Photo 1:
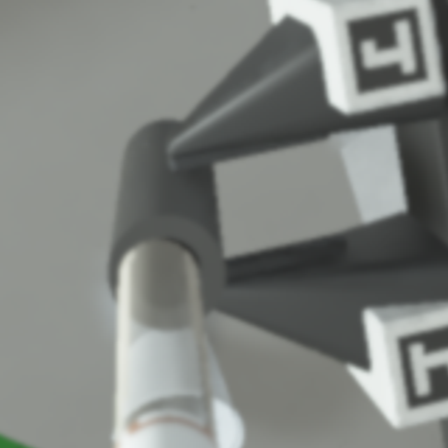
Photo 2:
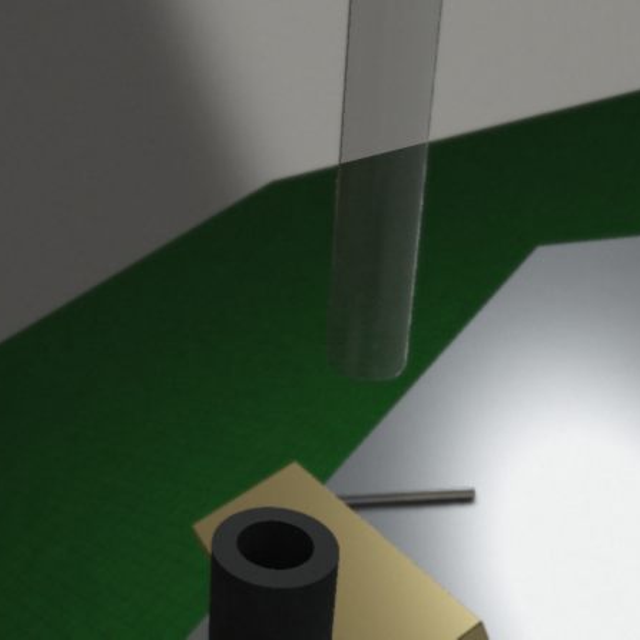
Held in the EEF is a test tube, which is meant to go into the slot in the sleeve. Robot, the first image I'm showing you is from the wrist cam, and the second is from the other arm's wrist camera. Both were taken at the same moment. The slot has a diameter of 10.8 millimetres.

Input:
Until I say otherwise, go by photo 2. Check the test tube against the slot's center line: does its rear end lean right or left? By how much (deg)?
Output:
1° left
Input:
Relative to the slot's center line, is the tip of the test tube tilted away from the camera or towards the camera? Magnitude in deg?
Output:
2° away
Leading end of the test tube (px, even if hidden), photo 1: [158, 274]
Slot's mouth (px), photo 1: [166, 273]
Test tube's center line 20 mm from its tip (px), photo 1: [162, 341]
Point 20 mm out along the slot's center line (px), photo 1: [165, 327]
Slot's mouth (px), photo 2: [275, 543]
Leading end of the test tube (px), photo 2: [365, 366]
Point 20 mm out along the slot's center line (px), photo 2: [283, 412]
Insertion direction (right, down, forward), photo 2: [-0.04, 0.96, 0.26]
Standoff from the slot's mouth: 27.2 mm
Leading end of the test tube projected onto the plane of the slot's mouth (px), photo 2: [347, 549]
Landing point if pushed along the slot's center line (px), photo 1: [160, 208]
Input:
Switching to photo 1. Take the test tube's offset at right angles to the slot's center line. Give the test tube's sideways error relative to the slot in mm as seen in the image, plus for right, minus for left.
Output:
-1.1 mm
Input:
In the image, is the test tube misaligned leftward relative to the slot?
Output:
Yes
